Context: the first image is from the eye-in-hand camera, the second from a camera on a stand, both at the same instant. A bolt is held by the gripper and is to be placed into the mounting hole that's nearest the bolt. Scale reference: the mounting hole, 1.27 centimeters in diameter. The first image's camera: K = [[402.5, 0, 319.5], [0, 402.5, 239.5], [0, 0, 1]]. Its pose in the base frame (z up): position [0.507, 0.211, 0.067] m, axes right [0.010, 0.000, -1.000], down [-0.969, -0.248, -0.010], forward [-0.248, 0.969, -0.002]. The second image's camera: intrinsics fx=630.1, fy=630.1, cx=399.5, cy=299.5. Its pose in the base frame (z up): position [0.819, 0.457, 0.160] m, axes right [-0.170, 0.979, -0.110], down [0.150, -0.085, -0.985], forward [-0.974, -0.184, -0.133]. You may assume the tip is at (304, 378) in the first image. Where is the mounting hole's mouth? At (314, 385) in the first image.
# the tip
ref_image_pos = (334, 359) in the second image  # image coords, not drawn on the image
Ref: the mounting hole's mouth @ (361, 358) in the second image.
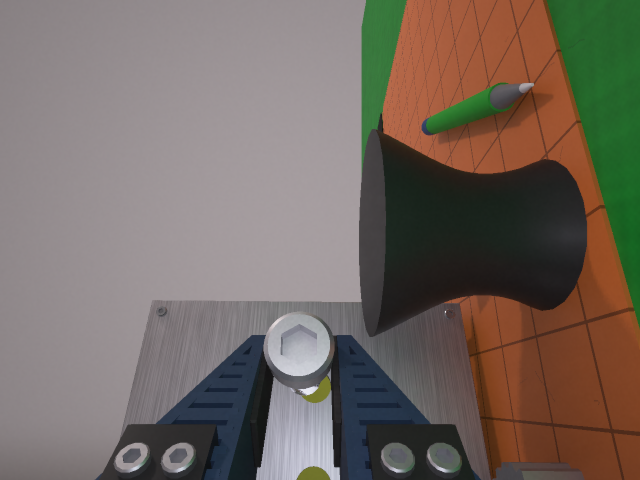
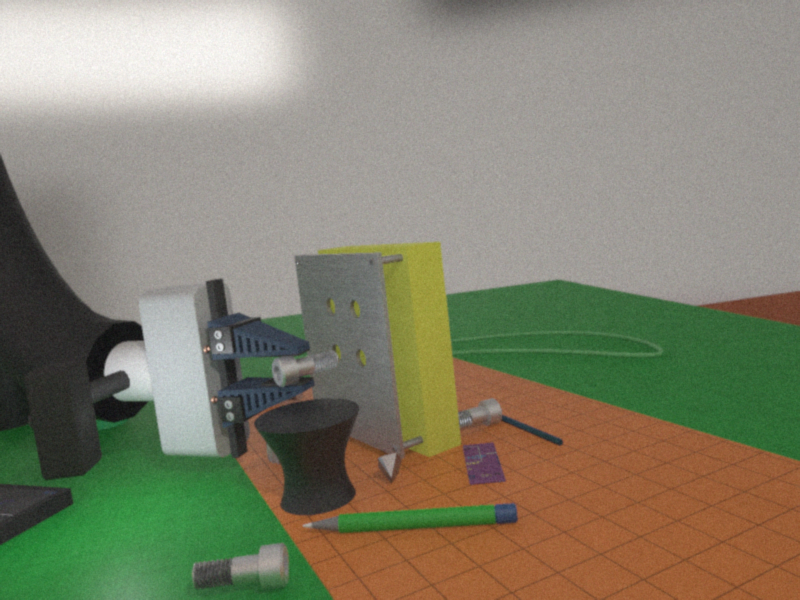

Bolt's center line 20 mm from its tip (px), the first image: (302, 363)
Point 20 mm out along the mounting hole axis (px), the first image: (314, 374)
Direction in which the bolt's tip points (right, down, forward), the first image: [0.00, 0.51, 0.86]
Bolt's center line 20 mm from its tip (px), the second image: (307, 365)
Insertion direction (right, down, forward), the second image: [0.81, -0.17, 0.56]
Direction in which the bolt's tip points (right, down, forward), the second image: [0.81, -0.16, 0.56]
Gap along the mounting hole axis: 19 mm
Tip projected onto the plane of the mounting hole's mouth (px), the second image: (359, 352)
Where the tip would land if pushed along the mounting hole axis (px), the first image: (305, 388)
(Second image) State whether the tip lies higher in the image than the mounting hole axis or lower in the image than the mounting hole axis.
Higher
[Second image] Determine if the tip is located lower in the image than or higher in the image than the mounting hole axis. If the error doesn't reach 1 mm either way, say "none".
Higher
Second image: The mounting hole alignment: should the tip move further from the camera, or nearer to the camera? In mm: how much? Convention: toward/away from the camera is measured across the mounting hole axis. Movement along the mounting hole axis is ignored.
0 mm
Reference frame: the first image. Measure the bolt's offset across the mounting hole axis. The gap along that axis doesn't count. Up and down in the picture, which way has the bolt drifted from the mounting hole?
Down
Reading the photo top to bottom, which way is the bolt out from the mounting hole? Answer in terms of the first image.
Toward the bottom
